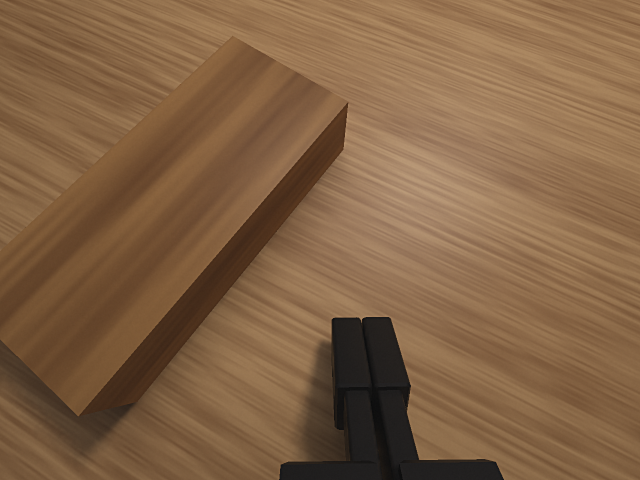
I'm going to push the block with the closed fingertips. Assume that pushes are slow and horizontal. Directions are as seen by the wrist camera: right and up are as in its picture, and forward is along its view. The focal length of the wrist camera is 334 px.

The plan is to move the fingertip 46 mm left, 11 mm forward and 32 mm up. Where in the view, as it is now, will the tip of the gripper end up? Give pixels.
[200, 218]

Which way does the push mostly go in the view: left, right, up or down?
left

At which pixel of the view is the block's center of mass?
[188, 207]

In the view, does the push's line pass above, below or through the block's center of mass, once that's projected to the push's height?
Through it

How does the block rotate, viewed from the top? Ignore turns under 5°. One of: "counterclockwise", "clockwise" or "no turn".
no turn
